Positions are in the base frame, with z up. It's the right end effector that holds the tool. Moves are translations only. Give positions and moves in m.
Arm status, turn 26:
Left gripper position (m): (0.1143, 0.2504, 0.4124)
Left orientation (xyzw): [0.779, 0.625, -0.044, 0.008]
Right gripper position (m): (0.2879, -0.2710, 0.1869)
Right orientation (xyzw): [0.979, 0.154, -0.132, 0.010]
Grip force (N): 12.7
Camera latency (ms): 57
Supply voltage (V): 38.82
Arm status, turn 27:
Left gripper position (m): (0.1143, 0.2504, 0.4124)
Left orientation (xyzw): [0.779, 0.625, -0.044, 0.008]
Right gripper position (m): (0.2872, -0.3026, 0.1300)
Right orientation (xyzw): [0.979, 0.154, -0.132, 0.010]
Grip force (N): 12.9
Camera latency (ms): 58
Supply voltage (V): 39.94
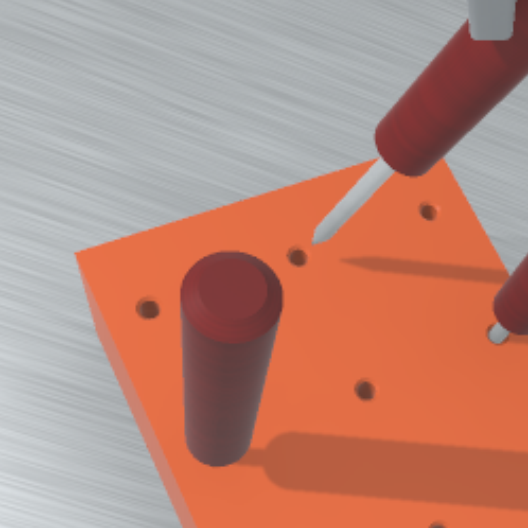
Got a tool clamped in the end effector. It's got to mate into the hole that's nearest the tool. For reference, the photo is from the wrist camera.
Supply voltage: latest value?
39.94 V
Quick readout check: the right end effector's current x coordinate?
0.2872
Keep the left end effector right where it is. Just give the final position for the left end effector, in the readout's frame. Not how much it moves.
(0.1143, 0.2504, 0.4124)
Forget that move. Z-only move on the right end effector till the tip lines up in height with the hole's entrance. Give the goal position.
(0.2872, -0.3026, 0.1238)
